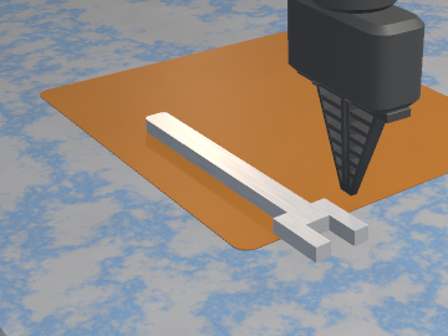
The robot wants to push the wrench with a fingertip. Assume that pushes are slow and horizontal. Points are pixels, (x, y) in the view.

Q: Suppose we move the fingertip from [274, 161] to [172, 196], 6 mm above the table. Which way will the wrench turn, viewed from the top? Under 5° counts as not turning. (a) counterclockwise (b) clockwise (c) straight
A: a
